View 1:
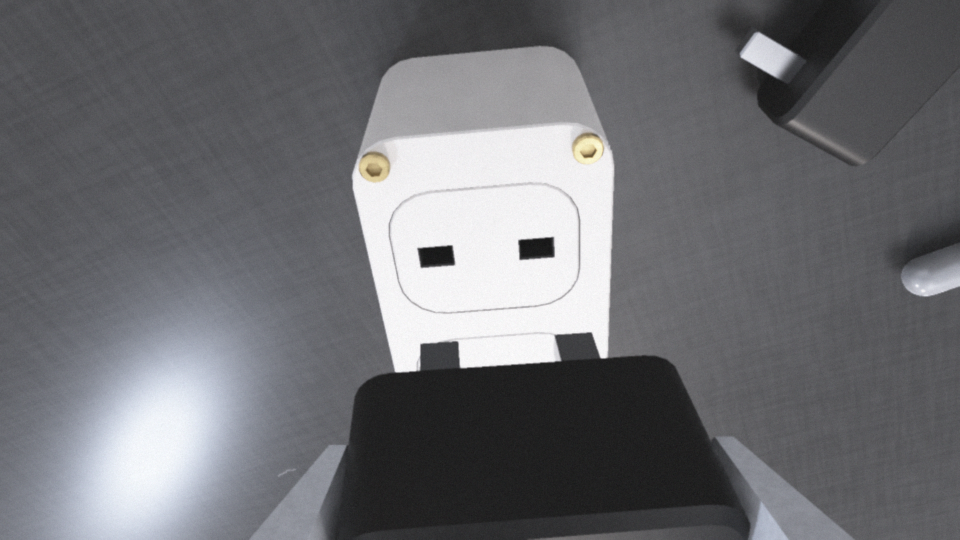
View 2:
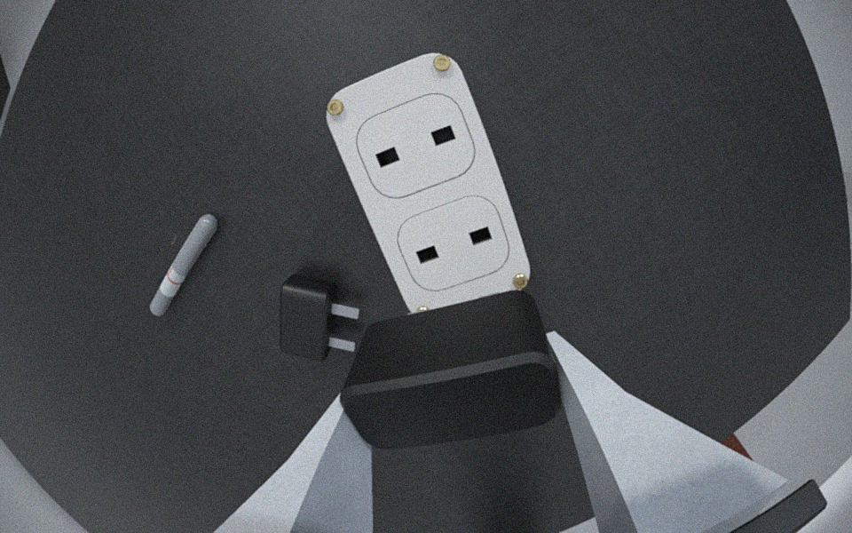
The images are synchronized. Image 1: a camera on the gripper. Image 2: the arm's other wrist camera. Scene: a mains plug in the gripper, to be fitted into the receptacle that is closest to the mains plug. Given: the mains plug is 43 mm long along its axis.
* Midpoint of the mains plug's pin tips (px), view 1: (506, 345)
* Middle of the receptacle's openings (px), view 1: (486, 252)
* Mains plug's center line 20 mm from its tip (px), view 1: (520, 436)
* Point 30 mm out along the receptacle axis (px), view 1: (489, 346)
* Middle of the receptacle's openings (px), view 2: (453, 245)
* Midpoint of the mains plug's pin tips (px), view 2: (454, 307)
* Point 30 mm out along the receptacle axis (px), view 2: (455, 274)
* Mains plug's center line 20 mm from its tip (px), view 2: (452, 348)
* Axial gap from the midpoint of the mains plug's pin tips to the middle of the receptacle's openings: 38 mm
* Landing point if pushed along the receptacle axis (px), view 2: (452, 264)
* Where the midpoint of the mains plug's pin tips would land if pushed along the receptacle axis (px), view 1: (498, 224)

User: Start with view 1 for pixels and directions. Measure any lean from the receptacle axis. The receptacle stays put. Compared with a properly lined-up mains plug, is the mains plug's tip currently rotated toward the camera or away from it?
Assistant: The tip is rotated 3° away from the camera.

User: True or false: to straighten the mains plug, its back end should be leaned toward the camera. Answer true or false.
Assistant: false

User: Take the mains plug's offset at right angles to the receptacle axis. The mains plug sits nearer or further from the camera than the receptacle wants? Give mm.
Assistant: Nearer, 7 mm.

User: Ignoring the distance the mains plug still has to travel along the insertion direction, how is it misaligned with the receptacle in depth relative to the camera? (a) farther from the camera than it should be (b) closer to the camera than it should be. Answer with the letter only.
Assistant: b

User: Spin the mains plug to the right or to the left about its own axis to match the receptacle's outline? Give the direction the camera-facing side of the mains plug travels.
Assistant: Left

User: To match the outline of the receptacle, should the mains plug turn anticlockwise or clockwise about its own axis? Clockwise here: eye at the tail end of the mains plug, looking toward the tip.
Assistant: Anticlockwise

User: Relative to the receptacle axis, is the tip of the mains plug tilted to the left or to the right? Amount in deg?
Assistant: 3 degrees left
